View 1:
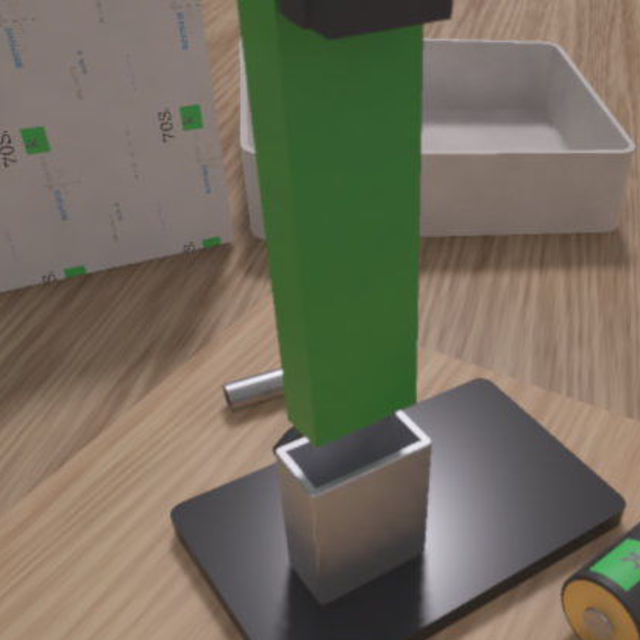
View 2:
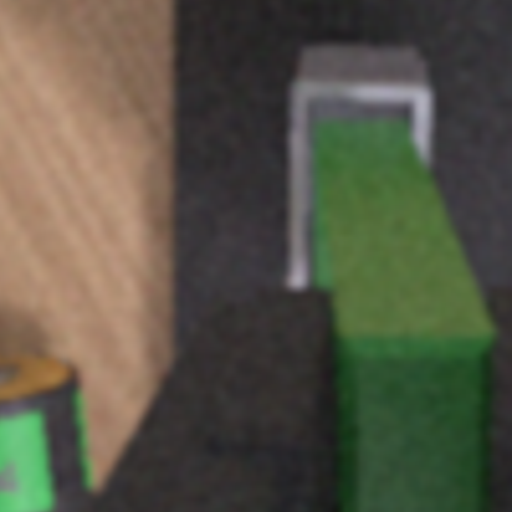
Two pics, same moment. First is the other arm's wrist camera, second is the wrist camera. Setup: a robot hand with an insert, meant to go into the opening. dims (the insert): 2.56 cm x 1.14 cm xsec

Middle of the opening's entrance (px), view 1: (354, 445)
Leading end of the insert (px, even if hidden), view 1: (353, 415)
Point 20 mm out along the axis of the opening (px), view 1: (352, 376)
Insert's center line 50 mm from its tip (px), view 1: (342, 196)
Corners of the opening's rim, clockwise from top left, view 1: (284, 451), (390, 407), (423, 440), (315, 488)
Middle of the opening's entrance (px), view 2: (359, 206)
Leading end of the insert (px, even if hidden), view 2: (360, 220)
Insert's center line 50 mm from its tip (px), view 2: (382, 328)
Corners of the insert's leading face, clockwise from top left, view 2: (323, 128), (397, 127), (397, 310), (325, 311)
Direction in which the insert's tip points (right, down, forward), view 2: [-0.07, -0.28, 0.96]
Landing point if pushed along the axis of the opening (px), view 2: (360, 206)
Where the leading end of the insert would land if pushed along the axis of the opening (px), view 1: (354, 445)
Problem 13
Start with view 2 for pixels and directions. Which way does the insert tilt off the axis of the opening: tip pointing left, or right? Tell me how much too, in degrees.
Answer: Left, 2 degrees
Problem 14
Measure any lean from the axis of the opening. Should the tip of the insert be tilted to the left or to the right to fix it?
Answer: The tip should be tilted to the right.
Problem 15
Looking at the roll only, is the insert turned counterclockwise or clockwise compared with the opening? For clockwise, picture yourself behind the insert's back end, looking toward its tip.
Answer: Counterclockwise
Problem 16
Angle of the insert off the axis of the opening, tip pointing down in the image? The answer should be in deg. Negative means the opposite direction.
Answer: 0
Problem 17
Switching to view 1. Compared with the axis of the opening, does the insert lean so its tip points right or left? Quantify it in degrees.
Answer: Right, 1 degree
